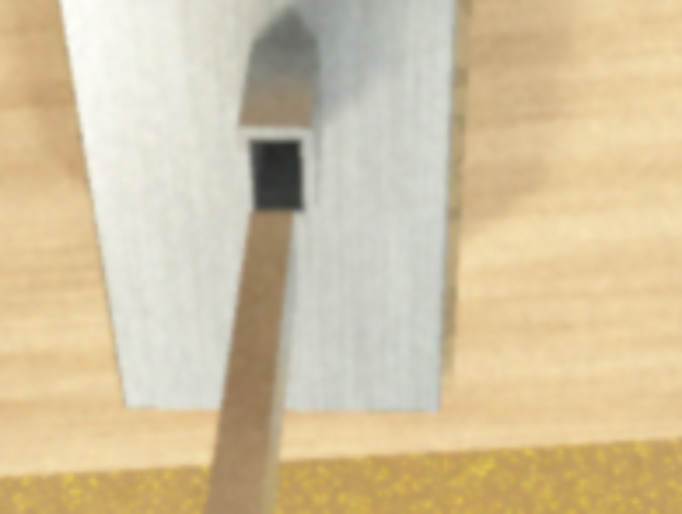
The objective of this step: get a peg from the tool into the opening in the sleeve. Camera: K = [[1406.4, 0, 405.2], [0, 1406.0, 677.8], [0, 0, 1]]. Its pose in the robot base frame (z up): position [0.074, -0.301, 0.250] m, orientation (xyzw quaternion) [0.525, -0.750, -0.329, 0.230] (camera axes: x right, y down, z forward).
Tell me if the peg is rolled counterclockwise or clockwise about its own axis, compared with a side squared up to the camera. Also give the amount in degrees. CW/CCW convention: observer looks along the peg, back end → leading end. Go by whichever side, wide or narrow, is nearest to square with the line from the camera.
counterclockwise, 10 degrees
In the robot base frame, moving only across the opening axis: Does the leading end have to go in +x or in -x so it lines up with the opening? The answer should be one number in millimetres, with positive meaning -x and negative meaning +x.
-0.5
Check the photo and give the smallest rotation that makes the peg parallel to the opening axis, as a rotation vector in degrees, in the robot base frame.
[0, 0, 0]
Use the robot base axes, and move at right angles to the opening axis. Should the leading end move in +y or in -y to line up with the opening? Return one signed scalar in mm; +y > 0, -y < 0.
0.6
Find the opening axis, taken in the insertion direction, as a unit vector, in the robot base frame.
[0.00, 0.00, -1.00]
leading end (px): (274, 244)
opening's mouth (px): (276, 177)
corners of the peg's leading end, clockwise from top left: (249, 211), (294, 211), (298, 275), (255, 275)
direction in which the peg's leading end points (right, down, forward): [0.00, -0.74, 0.68]
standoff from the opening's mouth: 17.5 mm
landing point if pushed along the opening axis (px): (282, 179)
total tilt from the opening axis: 0 degrees
